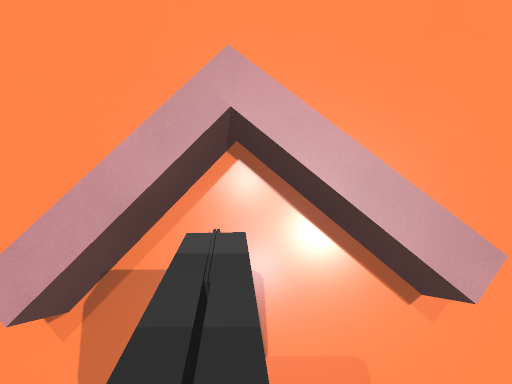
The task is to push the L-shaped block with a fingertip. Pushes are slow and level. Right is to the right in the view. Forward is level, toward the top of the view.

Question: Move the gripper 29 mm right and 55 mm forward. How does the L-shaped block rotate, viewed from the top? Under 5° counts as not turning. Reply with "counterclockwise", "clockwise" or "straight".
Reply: counterclockwise
